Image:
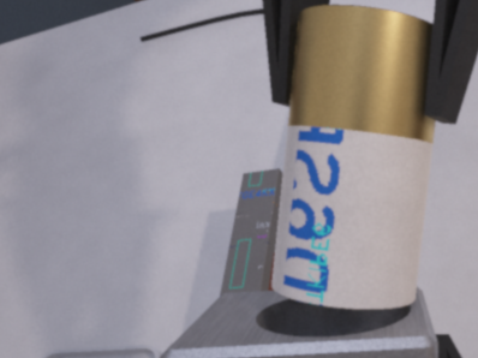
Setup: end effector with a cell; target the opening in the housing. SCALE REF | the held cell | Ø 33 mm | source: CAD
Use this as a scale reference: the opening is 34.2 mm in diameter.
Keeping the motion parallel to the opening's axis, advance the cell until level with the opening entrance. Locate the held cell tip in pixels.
(345, 304)
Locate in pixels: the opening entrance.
(334, 310)
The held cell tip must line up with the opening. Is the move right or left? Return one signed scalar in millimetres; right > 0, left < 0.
-2
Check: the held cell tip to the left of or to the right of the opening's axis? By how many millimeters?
2 mm right
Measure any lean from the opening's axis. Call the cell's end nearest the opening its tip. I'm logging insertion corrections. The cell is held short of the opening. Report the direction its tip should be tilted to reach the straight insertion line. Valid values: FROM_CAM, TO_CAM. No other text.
FROM_CAM
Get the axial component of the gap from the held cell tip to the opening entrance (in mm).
3
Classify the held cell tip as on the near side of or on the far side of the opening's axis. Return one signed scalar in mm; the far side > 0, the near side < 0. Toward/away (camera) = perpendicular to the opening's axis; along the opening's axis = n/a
5
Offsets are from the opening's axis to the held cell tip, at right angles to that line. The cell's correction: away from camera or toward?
Toward the camera.
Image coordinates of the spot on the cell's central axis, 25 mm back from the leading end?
(356, 185)
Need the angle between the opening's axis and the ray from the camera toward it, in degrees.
73
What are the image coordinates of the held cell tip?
(344, 292)
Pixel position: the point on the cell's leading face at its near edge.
(346, 309)
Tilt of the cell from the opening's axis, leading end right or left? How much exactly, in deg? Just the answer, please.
9° left
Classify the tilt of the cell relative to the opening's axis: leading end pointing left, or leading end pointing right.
left
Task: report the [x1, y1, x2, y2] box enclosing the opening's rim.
[255, 290, 410, 337]
